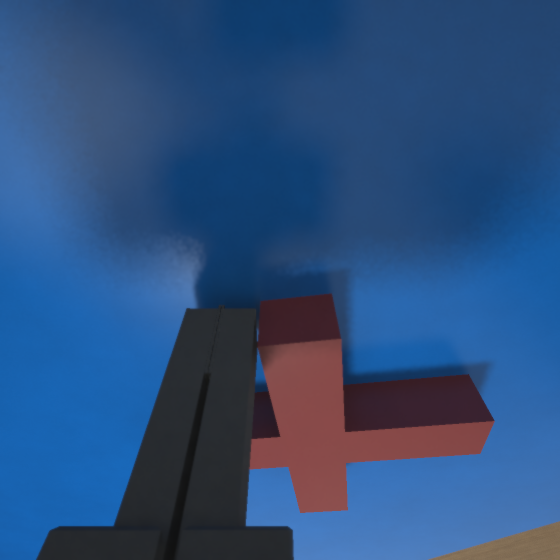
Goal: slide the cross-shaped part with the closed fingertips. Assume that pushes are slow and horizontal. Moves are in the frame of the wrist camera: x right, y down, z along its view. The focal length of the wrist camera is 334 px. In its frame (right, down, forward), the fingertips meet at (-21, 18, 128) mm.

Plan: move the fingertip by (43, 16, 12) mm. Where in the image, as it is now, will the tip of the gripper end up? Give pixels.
(332, 360)

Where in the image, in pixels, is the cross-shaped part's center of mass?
(312, 426)

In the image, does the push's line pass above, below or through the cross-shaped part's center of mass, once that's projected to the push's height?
Above it

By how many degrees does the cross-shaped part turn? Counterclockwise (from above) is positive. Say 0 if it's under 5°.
-27
